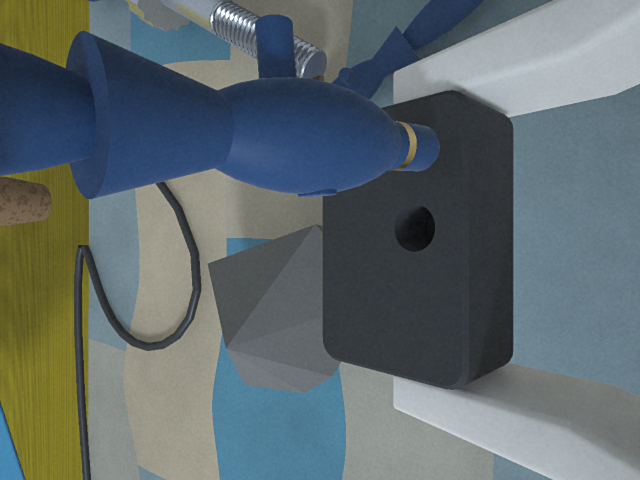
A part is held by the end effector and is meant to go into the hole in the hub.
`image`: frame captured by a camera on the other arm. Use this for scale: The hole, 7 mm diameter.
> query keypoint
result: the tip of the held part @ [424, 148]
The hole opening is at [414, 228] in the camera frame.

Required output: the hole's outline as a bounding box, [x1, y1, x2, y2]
[394, 204, 435, 251]

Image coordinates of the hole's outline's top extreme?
[418, 204]

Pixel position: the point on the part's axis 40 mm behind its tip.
[121, 121]

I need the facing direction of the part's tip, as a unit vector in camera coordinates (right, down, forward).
[0.74, -0.09, 0.67]

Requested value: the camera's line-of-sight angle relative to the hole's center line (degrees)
33°

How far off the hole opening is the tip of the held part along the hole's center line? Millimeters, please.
2.6 mm

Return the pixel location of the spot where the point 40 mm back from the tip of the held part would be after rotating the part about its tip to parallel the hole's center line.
[129, 68]

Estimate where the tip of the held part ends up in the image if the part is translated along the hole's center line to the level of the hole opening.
[433, 151]

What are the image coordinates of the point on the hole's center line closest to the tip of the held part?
[404, 227]

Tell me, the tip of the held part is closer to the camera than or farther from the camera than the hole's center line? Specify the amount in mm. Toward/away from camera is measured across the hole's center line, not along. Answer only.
closer, 1.0 mm

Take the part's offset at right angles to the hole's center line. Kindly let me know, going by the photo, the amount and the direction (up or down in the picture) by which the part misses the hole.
Up, 11.3 mm

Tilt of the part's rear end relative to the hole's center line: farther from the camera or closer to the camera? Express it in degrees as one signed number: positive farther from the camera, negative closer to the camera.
2

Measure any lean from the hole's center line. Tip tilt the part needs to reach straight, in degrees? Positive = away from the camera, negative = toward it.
+2°
